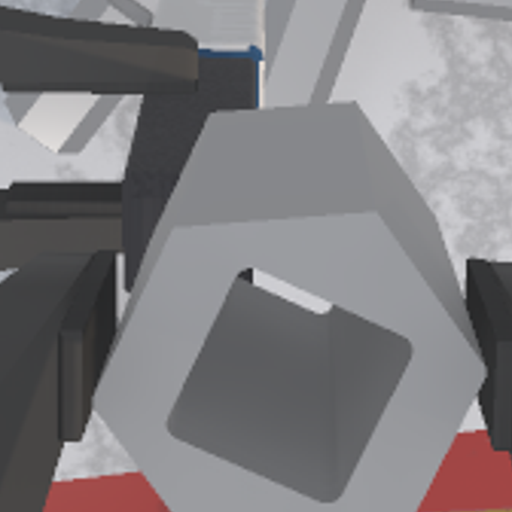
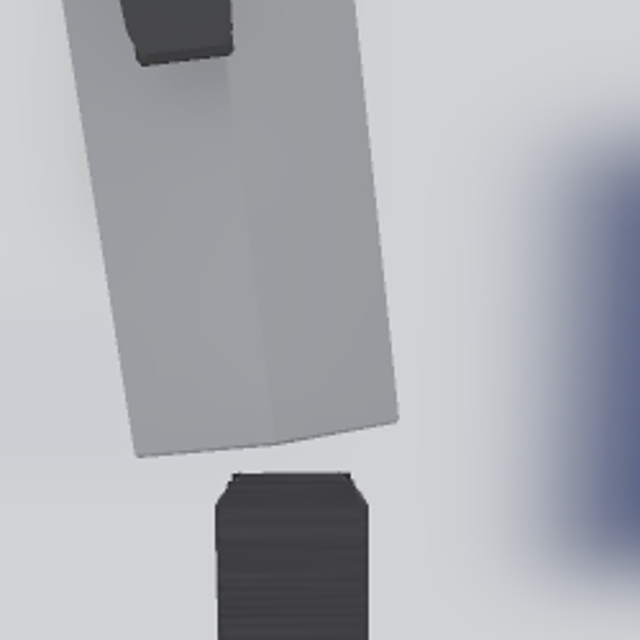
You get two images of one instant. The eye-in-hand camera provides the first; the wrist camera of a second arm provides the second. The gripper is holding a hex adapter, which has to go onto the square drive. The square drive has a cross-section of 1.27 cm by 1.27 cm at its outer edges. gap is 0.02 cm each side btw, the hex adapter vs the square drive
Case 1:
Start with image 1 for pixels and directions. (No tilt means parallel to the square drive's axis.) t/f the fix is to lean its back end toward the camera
false

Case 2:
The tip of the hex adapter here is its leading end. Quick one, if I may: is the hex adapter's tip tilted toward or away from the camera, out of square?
Away

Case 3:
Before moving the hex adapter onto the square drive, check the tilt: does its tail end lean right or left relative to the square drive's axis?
Left

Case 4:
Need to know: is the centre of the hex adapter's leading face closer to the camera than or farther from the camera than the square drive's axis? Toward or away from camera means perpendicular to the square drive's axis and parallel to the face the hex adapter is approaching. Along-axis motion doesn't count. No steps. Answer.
Closer

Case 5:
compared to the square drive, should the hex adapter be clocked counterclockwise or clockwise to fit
counterclockwise

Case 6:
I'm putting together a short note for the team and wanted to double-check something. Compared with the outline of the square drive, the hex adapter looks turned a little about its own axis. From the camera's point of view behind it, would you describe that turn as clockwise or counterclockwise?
Clockwise
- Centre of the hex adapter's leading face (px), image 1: [293, 228]
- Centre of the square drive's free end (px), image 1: [187, 241]
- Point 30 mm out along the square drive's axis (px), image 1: [171, 376]
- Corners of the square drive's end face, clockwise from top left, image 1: [132, 189], [242, 191], [240, 293], [132, 291]
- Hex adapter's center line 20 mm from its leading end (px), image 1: [291, 285]
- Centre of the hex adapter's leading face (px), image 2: [261, 436]
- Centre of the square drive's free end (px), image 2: [291, 476]
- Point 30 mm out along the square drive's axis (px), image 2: [286, 97]
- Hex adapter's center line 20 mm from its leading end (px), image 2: [230, 205]
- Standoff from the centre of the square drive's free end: 2.9 mm
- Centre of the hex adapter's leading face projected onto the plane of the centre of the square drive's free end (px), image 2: [262, 468]
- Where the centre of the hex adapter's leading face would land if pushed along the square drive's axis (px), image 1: [292, 217]
